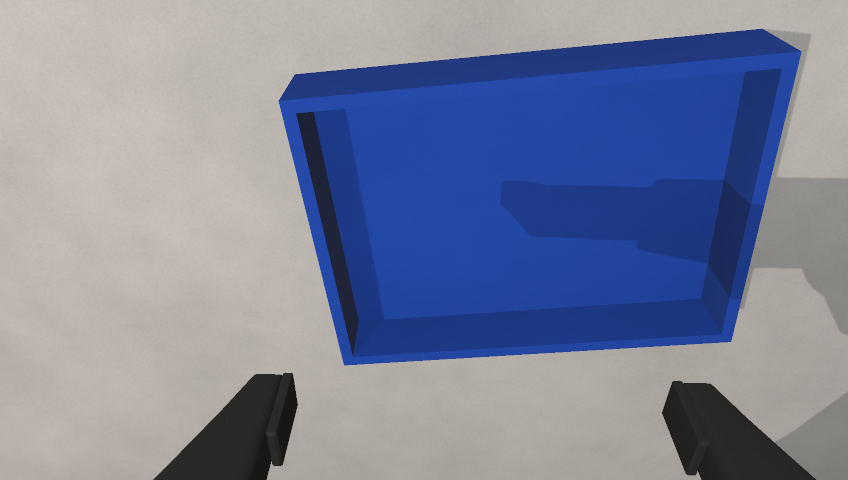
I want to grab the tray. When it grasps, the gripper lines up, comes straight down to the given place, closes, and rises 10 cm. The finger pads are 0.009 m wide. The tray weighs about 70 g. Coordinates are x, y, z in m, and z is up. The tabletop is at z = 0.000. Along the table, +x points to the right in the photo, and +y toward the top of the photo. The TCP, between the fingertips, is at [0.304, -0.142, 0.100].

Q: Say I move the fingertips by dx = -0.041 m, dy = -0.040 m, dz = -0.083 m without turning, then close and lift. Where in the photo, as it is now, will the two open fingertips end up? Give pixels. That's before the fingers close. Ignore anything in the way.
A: [237, 283] and [443, 287]

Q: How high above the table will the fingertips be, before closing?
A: 0.017 m

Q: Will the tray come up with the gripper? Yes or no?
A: Yes

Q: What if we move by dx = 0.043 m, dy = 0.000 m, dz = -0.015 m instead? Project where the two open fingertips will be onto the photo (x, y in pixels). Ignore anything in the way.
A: [509, 337] and [847, 344]

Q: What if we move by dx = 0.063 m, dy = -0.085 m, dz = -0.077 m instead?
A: [530, 391] and [720, 395]
